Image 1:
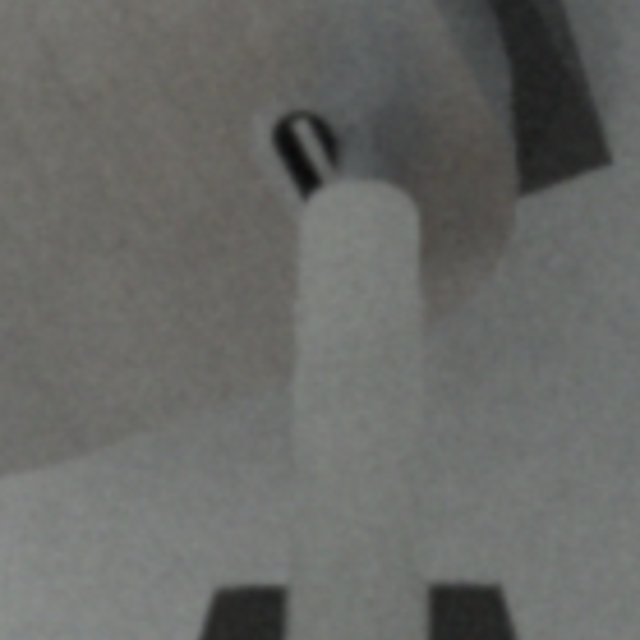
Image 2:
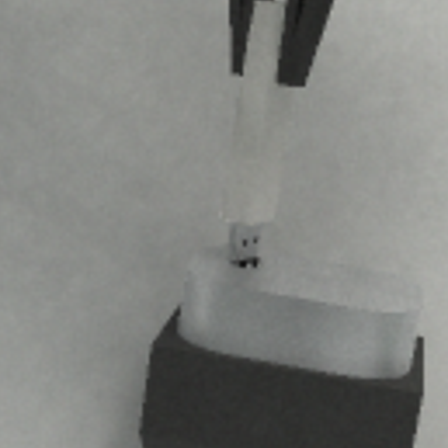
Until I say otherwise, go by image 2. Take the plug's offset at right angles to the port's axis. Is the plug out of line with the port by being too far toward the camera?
No
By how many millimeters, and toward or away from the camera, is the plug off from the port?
1 mm away from the camera.
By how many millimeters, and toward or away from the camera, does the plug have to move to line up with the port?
1 mm toward the camera.
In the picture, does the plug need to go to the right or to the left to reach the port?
It needs to go to the right.
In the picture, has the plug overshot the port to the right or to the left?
It has overshot to the left.
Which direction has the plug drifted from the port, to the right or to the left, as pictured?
It has drifted to the left.
